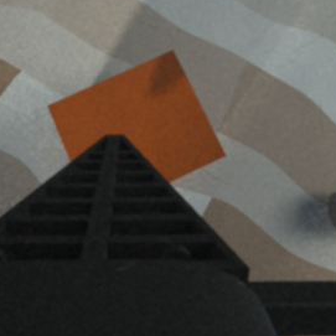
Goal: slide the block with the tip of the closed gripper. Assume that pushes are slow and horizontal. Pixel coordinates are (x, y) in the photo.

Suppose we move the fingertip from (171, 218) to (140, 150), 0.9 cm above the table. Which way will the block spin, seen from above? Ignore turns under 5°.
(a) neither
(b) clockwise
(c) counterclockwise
a

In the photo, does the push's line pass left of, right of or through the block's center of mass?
Through it

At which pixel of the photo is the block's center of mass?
(135, 135)
